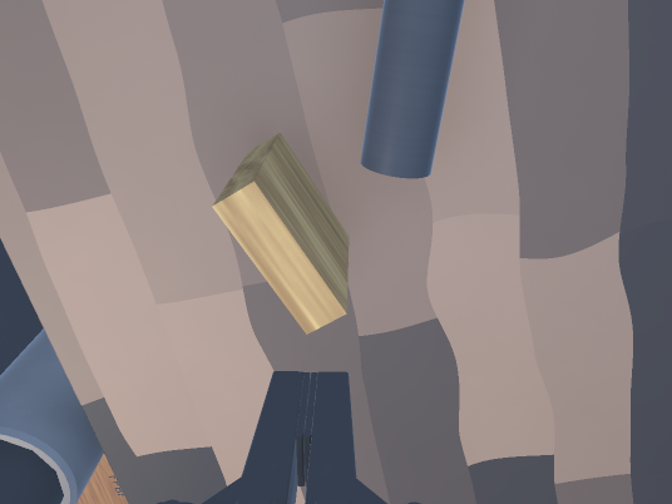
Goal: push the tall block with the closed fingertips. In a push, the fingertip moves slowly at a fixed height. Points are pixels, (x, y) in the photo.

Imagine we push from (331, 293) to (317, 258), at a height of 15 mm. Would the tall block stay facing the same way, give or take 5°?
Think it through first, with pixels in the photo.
In the photo, it goes mostly up.
The center of mass is at (292, 224). Projected to the push's height, it's at (297, 205).
The push's line passes through the center of mass.
Pushing up, through the center of mass, slides it with almost no turn.
Answer: Yes.
